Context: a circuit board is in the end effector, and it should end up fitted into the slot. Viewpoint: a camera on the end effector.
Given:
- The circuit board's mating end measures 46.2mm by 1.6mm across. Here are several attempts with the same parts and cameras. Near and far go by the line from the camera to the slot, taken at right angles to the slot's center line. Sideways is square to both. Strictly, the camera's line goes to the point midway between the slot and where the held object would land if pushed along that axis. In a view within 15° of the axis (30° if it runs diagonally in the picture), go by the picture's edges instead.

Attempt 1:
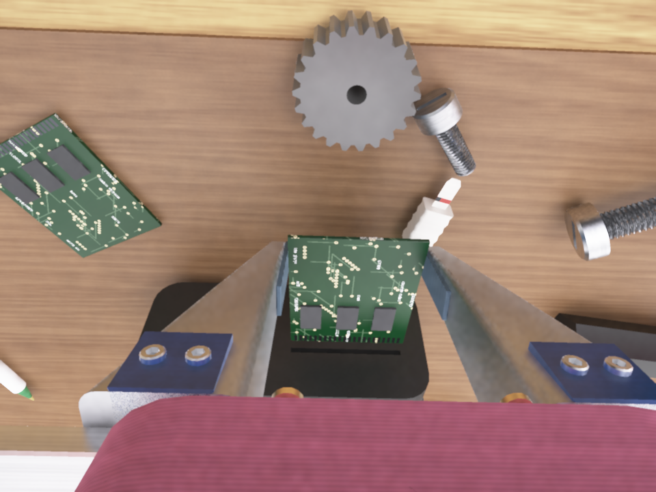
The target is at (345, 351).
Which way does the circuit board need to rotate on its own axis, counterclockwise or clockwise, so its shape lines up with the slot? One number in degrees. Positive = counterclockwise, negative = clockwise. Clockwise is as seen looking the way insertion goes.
0

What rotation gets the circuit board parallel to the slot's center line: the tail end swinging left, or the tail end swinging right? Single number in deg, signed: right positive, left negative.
0

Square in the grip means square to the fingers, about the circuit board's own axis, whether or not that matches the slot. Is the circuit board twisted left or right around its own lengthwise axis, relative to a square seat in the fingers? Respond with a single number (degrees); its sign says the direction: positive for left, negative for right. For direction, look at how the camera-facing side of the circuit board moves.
0

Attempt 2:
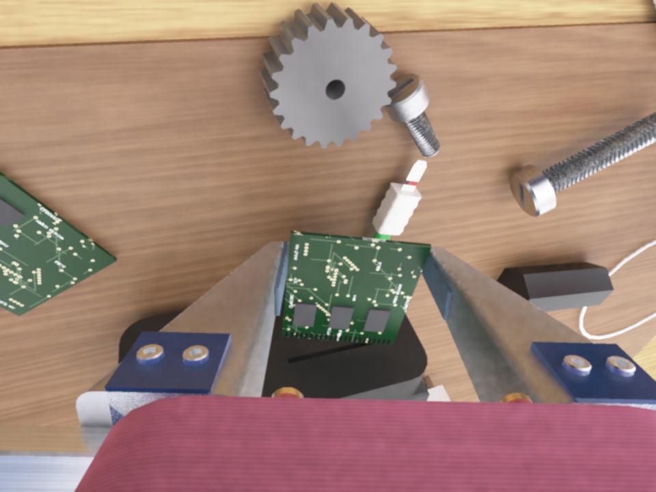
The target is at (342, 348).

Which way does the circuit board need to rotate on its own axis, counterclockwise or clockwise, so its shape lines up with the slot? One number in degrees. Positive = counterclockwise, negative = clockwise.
+17

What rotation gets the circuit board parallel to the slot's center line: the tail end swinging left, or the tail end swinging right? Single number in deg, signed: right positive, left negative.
-3

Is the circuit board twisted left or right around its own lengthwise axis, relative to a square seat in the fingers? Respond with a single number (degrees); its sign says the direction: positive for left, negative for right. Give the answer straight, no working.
0

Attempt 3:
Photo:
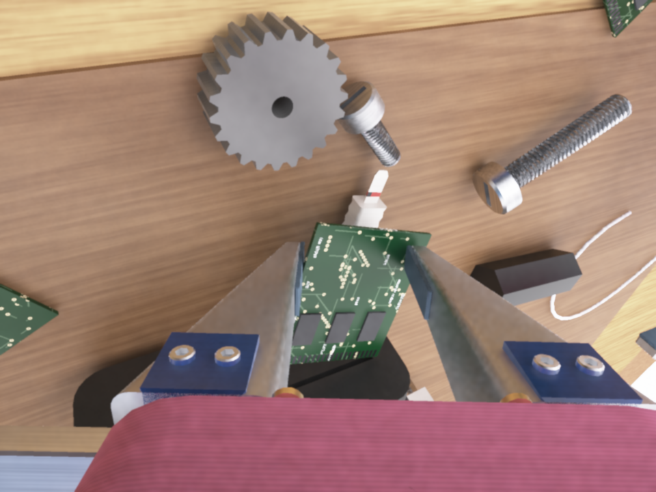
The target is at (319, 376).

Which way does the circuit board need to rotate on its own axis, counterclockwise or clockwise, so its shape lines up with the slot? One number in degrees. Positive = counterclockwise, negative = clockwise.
+2

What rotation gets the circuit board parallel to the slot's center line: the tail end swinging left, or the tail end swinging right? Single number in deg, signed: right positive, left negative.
-14

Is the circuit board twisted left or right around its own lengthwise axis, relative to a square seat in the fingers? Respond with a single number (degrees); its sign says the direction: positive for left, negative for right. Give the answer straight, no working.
-25

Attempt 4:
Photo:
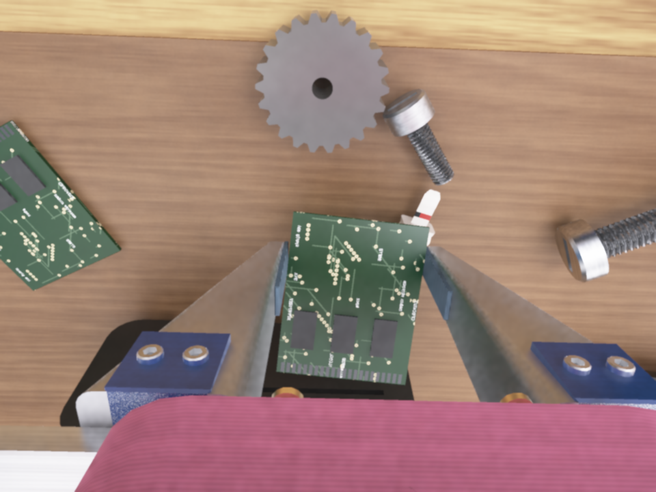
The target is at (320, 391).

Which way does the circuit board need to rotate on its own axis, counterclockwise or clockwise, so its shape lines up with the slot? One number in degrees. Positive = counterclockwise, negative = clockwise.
+1

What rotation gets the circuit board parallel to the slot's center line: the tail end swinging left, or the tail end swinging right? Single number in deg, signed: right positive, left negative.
-4

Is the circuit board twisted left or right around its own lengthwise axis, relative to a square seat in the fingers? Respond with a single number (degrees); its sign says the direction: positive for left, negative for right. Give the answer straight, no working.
0

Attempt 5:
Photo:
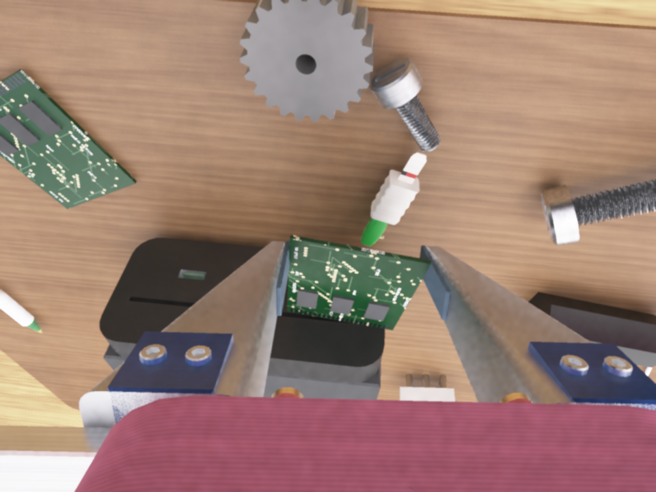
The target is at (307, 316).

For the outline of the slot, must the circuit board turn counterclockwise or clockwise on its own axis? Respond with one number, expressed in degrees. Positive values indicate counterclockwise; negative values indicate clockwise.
+3

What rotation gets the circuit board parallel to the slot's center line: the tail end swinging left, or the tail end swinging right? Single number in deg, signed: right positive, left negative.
-4

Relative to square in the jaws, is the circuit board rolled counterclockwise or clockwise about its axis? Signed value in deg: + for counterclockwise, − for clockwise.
-8

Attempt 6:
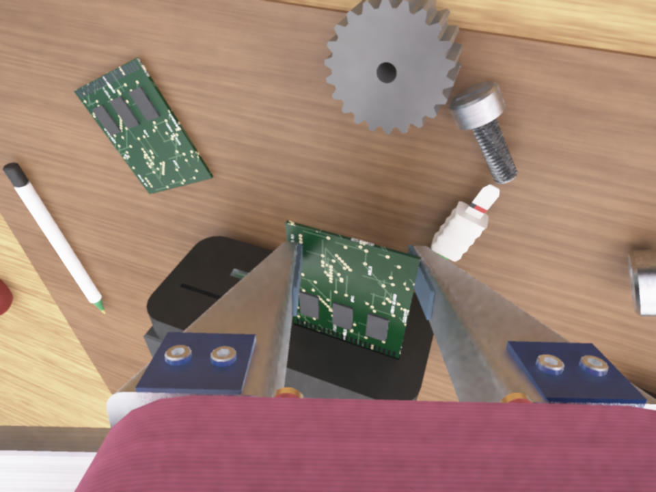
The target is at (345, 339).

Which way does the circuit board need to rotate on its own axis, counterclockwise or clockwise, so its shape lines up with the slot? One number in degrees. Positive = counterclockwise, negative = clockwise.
+2

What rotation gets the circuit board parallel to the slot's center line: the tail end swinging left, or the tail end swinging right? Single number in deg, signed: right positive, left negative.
+2

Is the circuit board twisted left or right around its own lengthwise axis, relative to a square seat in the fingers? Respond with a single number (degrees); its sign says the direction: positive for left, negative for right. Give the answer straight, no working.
+22

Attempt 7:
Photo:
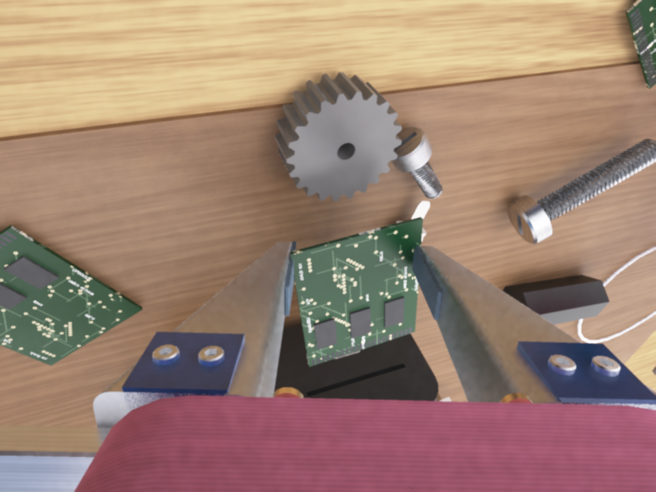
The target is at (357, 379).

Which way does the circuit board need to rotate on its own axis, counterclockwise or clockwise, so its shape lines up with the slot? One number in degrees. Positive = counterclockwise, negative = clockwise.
0

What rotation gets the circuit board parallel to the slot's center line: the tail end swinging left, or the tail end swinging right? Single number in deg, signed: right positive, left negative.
+7

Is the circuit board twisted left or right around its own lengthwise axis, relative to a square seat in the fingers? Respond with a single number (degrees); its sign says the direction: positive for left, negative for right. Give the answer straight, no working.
-19

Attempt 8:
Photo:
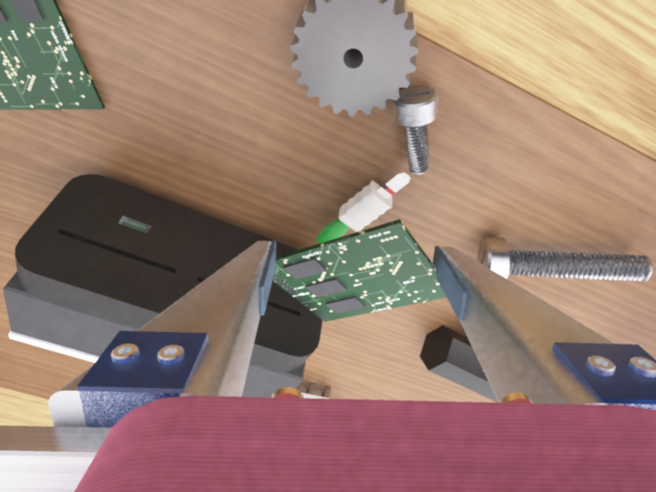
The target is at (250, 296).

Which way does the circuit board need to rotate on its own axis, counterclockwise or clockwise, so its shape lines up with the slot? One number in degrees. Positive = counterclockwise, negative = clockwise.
-5

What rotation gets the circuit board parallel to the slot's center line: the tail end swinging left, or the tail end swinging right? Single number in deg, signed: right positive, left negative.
-34

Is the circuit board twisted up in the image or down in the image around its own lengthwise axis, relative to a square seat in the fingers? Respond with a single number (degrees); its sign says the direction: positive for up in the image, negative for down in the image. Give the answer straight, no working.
+9
